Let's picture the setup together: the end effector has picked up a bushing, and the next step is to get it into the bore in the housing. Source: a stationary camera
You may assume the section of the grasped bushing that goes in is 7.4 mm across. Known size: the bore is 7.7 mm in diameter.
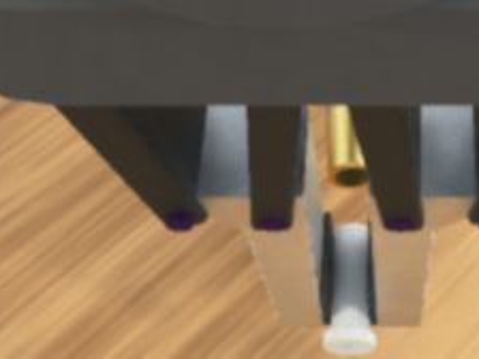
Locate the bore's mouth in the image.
[352, 177]
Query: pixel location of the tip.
[352, 230]
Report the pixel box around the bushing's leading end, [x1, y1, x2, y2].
[335, 223, 370, 237]
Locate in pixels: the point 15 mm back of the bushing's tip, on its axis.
[350, 303]
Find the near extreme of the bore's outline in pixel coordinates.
[351, 167]
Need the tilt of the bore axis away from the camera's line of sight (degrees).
60
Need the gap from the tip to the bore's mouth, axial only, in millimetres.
8.6
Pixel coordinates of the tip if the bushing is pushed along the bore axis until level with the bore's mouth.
[351, 193]
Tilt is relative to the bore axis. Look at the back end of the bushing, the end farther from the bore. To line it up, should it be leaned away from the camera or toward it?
Toward it
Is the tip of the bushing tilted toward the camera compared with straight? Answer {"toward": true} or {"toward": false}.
{"toward": true}
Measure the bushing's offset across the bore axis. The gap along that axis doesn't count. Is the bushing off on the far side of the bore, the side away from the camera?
Yes
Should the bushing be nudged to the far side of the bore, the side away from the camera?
No
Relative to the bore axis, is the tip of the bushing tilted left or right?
Right
